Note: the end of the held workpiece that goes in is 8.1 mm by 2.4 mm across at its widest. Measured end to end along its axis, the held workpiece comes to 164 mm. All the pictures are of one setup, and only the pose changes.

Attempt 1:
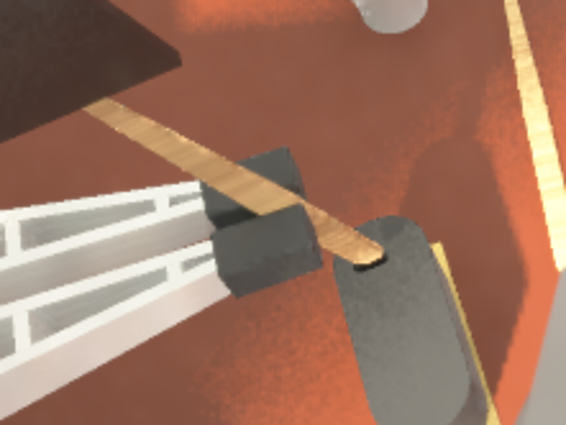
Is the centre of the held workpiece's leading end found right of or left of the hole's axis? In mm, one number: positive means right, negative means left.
3.0

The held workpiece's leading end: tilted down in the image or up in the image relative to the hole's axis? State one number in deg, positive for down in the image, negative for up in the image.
-8

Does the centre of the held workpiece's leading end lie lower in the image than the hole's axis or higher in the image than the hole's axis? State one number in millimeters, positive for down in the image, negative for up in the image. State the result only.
2.1

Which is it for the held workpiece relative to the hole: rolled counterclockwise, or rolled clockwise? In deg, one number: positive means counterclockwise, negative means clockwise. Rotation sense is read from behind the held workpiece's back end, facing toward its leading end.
0

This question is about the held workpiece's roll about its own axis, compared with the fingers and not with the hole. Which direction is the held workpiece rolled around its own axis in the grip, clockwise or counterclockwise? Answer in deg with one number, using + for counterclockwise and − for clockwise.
0

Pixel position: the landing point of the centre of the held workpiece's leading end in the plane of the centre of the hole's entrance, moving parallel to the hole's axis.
[380, 269]

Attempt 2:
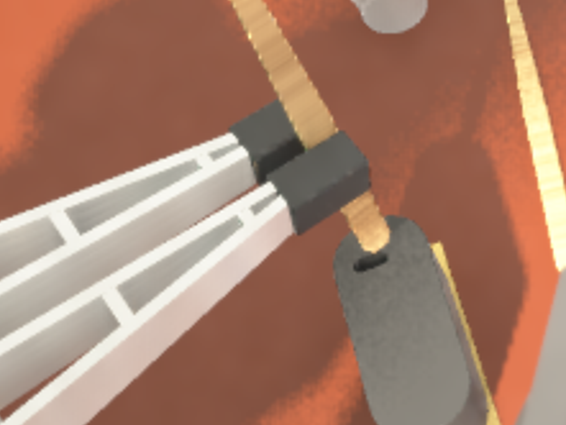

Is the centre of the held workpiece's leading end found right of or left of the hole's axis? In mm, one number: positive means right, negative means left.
3.9

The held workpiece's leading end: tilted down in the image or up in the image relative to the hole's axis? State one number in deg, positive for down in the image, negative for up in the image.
6

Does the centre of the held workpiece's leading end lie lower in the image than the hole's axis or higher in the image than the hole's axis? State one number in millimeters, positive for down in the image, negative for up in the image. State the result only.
-1.7

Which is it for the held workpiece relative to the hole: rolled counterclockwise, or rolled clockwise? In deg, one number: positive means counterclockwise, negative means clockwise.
20

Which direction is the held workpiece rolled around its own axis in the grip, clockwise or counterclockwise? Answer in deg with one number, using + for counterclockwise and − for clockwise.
0

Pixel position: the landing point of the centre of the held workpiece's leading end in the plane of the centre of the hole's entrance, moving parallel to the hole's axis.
[386, 255]

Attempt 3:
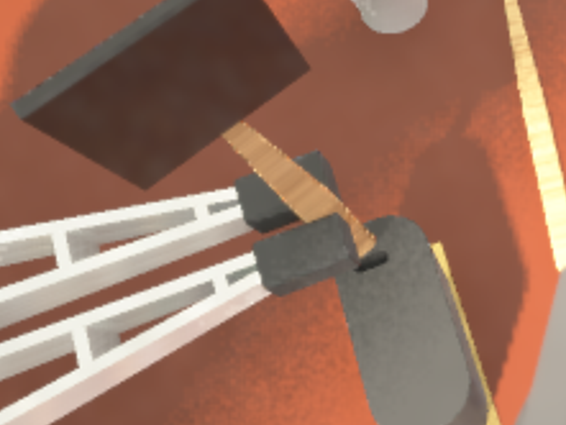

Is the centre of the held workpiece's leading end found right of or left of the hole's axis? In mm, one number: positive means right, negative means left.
-1.3

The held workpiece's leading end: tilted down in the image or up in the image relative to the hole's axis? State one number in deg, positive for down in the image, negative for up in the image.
-10

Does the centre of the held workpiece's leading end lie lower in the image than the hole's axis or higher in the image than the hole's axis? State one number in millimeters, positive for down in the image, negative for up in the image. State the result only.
-2.3

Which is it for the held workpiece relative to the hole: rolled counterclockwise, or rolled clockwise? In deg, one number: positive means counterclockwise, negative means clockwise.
20

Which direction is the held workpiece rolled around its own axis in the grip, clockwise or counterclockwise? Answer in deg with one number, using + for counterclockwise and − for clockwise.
20

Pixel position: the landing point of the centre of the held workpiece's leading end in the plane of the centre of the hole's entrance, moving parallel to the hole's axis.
[367, 253]

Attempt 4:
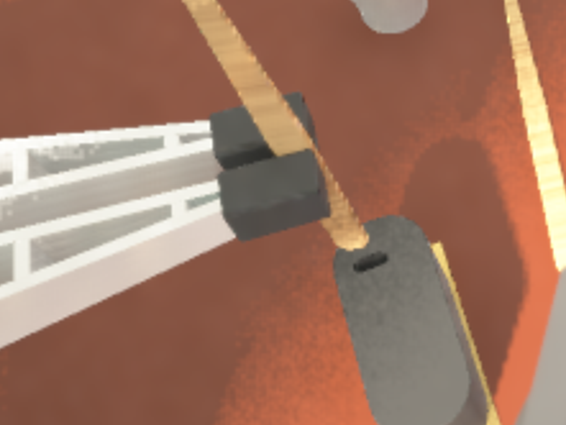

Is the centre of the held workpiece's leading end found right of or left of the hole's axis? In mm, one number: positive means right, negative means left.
0.9

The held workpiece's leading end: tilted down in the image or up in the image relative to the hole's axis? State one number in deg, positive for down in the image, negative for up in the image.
1

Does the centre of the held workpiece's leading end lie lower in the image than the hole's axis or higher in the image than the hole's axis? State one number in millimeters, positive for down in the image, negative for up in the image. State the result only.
2.5

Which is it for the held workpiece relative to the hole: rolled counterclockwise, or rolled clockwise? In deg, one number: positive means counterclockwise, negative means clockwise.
-13

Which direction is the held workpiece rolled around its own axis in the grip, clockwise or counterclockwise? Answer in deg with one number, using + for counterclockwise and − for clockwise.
-10

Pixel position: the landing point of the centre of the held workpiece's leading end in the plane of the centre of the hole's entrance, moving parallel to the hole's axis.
[372, 270]
